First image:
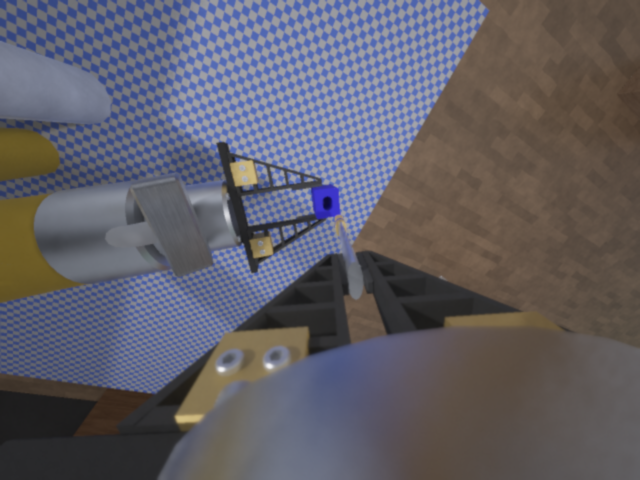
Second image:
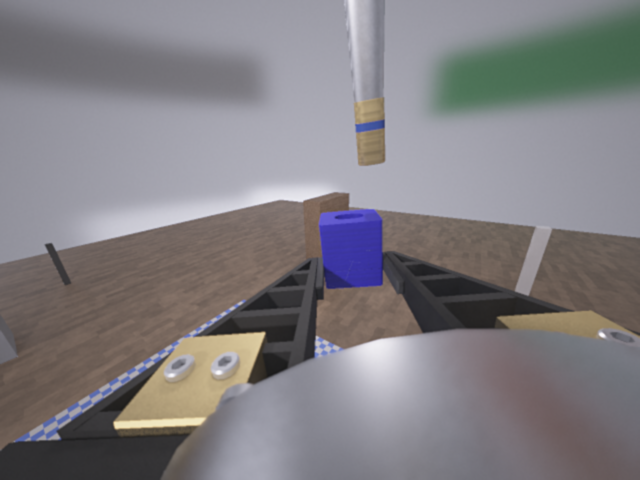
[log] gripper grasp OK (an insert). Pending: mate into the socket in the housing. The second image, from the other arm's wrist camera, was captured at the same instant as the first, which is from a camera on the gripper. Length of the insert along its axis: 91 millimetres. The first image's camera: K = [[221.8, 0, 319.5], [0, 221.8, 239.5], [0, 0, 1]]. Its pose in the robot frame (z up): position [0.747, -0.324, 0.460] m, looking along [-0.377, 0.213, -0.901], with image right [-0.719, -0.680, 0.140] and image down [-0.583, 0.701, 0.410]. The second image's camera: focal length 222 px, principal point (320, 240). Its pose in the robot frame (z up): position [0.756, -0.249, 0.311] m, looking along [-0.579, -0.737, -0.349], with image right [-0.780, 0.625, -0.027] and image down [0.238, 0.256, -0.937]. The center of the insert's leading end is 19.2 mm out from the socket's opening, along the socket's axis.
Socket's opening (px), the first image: (327, 203)
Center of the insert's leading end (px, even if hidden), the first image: (339, 221)
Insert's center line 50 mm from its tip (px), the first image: (345, 243)
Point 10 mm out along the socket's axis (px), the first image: (329, 206)
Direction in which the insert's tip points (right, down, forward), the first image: [0.02, -0.31, 0.95]
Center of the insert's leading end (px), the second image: (371, 163)
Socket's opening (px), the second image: (348, 216)
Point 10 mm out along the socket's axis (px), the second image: (347, 191)
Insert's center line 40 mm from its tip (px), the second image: (365, 28)
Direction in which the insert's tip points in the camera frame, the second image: [0.16, 0.87, 0.47]
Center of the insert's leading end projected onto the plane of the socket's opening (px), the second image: (372, 211)
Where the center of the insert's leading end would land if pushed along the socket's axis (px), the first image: (334, 215)
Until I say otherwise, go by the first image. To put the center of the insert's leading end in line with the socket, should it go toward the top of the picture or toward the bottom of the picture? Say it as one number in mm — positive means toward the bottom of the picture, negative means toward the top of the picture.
-10
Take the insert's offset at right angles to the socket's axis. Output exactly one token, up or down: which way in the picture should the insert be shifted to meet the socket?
up
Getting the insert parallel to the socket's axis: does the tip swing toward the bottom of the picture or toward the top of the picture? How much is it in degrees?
Up, 2°
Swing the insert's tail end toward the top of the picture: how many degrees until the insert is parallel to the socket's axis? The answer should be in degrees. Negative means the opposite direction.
-2
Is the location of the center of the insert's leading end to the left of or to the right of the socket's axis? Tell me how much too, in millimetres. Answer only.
Right, 5 mm
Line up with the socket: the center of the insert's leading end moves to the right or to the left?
Left
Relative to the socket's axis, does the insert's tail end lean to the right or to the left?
Left
